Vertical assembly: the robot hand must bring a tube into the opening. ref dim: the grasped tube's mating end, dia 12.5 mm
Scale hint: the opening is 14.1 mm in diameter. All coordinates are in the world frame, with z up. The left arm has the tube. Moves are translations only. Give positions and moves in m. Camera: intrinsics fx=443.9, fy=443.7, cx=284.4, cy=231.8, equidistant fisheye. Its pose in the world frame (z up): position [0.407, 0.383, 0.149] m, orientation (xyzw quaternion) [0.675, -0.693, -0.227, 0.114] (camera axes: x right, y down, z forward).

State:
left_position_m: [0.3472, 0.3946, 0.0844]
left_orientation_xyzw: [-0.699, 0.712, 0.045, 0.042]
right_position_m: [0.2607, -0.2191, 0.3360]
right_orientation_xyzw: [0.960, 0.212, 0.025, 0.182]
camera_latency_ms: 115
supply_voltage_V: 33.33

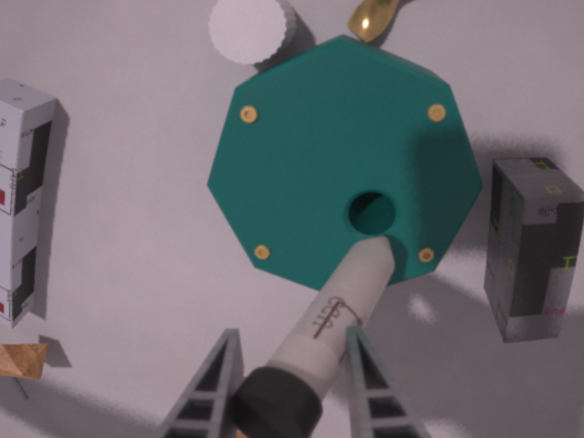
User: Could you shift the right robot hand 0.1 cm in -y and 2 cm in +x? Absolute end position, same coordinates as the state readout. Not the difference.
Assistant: [0.2807, -0.2201, 0.3360]

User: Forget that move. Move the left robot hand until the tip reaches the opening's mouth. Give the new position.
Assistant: [0.3510, 0.3976, 0.0764]
